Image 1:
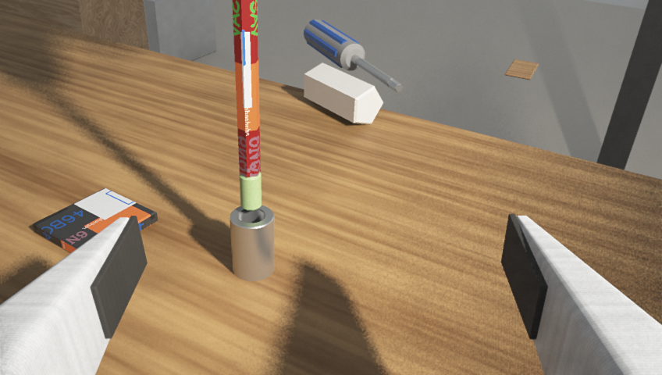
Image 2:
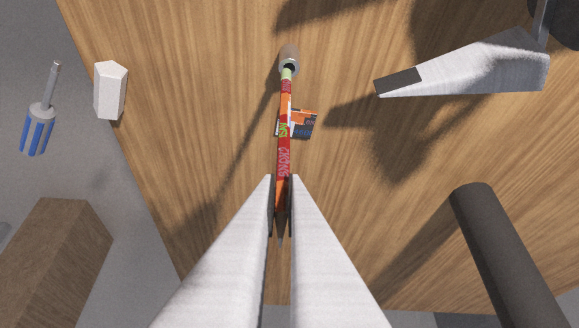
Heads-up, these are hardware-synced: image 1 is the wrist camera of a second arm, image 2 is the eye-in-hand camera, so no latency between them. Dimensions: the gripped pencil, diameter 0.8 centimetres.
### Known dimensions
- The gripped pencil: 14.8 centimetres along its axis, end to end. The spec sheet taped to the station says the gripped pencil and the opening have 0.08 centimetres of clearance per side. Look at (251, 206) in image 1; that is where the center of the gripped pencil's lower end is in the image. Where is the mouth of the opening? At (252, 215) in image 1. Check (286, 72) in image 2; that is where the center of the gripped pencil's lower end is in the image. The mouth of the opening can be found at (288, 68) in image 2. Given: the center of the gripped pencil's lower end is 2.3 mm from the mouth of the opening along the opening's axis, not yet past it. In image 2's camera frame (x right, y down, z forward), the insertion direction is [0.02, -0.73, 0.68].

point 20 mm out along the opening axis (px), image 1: (250, 169)
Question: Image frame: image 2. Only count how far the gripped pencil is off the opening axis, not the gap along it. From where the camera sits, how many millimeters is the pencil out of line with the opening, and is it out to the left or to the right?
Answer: 2 mm, to the left
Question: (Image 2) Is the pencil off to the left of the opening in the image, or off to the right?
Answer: It's off to the left.
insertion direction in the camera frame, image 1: [-0.04, 0.85, 0.52]
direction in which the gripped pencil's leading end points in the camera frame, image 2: [0.02, -0.74, 0.68]
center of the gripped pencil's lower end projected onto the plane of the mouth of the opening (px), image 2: (286, 70)
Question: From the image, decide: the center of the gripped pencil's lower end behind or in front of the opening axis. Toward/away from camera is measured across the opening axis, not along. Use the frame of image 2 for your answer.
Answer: behind
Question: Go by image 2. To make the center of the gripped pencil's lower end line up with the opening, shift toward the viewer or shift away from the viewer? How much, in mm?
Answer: 2 mm toward
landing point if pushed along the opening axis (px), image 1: (251, 211)
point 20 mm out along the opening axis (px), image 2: (288, 82)
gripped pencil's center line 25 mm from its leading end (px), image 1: (249, 147)
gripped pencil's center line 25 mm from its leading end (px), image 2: (285, 90)
